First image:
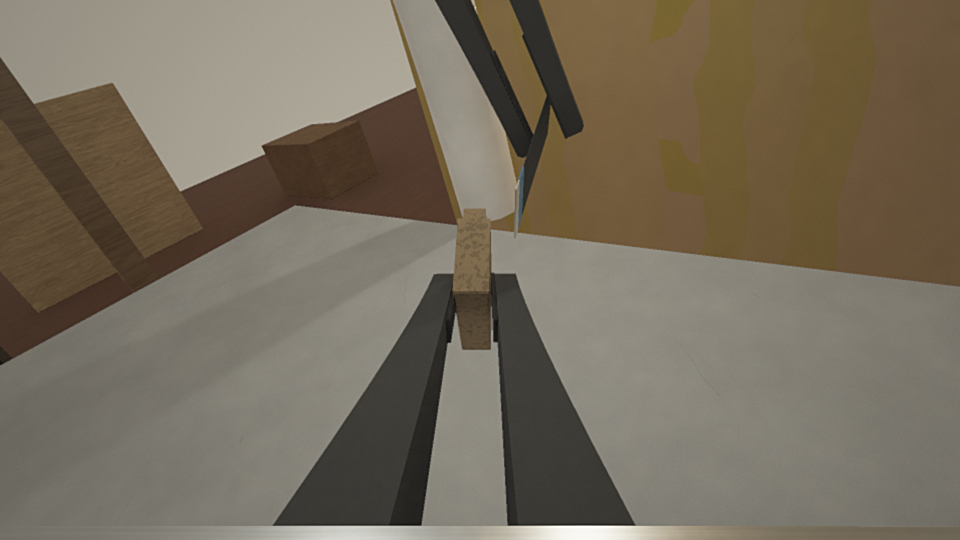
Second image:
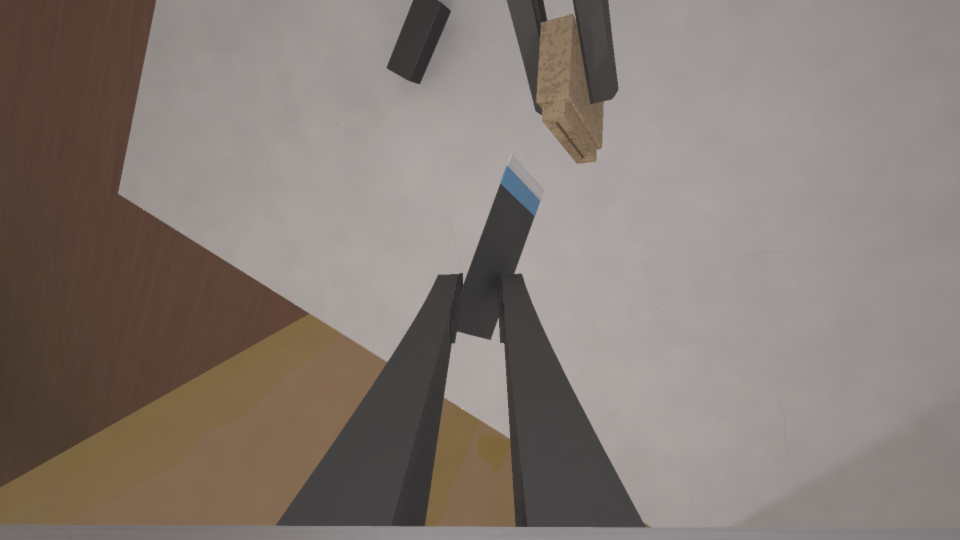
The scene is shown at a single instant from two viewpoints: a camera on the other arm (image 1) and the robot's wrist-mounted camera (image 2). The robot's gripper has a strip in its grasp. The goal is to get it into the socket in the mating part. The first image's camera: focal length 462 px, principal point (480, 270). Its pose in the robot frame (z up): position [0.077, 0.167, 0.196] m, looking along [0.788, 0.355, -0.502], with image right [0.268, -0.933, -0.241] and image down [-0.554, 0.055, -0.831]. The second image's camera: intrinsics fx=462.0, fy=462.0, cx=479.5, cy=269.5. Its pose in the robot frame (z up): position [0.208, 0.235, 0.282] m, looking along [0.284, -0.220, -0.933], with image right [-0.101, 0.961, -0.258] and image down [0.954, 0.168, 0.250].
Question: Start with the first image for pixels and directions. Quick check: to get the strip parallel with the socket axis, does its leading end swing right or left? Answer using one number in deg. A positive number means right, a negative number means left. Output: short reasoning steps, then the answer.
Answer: Leading end at (515, 215)
50 mm back along its center line: (546, 117)
If it were straight, that would be at (513, 123)
The difference has a component of 32.3 px right
At about 2.46 px/mm, that's 32.3 / 2.46 = 13.1 mm
Its rear end leans asin(13.1 / 50) = 15° that way, so its leading end points left
So: 15
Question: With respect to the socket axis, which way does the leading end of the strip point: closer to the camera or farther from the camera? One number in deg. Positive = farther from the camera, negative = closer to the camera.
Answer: 5
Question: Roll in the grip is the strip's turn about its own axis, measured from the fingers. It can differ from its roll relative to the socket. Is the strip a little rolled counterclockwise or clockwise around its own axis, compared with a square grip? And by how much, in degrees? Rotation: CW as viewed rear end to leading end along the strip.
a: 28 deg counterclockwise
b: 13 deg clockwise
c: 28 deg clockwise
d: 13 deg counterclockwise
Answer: a
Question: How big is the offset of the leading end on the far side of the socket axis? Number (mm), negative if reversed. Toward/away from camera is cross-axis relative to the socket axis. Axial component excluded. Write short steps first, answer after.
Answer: The first image: leading end at (515, 215), socket at (477, 242)
The second image: leading end at (528, 173), socket at (571, 143)
Let g be the gap along the axis, d the offset away from the first image's camera, and s the offset to the right in the first image
s ≈ 13.2 mm
In the first image it looks 10.0 mm out along the axis: 0.8 g - 0.6 d + 0.03 s = 10.0
In the second image it looks 9.8 mm out along the axis: 0.91 g + 0.39 d + 0.14 s = 9.8
Solving: g = 9.9 mm, d = -2.8 mm
So: -2.8
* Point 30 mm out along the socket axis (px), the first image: (479, 180)
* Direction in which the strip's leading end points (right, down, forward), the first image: [-0.29, 0.84, -0.46]
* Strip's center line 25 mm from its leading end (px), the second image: (503, 243)
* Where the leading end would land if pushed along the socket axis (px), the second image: (530, 145)
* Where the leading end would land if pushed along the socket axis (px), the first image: (515, 237)
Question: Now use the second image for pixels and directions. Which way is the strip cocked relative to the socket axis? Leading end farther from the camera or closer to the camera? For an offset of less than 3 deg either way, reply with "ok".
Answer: ok
